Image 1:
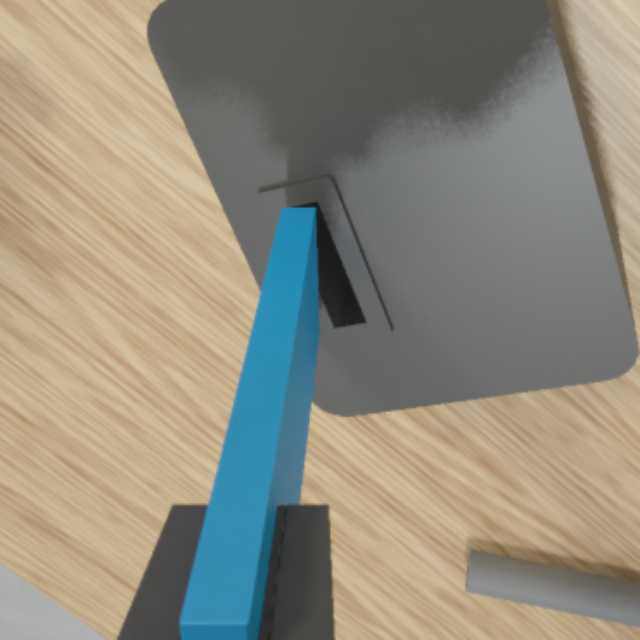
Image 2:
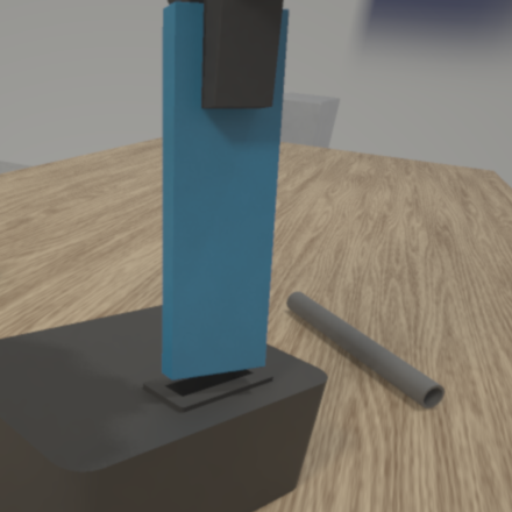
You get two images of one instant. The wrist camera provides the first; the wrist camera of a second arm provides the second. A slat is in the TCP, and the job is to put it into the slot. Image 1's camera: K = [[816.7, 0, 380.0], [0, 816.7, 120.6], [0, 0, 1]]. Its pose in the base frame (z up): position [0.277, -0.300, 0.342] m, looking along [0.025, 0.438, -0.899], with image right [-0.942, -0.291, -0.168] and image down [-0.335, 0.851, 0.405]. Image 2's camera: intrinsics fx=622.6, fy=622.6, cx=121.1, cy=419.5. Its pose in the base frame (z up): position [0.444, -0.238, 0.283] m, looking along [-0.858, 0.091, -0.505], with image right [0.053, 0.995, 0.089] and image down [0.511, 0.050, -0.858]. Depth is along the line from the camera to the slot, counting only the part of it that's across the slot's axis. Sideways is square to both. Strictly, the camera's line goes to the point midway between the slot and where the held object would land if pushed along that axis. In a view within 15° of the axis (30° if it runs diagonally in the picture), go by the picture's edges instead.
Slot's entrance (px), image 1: (326, 267)
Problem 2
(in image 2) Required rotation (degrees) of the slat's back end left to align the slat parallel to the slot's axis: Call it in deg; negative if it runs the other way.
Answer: -7.8
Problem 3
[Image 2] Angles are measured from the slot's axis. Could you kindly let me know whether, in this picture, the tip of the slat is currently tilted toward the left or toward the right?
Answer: The tip is tilted toward the right.
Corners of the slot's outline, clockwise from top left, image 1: (283, 208), (317, 201), (366, 322), (334, 328)
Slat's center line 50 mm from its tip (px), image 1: (270, 453)
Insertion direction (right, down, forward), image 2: [-0.09, 0.86, 0.51]
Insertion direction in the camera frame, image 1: [0.17, -0.41, 0.90]
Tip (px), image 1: (301, 271)
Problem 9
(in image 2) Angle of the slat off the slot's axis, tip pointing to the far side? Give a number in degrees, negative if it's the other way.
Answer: -6.5
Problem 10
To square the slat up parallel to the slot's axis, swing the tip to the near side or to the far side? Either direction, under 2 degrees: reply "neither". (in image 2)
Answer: Far side
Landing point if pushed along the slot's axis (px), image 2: (211, 385)
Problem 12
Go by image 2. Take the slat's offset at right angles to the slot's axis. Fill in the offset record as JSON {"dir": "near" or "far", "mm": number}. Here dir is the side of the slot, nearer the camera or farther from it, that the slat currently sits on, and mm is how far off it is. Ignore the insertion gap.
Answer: {"dir": "near", "mm": 4}
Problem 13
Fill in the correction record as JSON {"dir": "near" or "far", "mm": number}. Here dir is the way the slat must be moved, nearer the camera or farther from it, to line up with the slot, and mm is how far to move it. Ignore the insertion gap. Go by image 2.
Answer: {"dir": "far", "mm": 4}
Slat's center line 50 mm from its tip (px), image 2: (220, 182)
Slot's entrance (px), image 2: (210, 379)
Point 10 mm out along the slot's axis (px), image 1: (314, 295)
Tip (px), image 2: (214, 370)
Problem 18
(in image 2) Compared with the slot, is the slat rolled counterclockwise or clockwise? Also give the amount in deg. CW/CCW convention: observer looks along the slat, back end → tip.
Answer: Clockwise, 18.7 degrees
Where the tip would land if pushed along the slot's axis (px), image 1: (307, 257)
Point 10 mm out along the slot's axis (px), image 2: (216, 348)
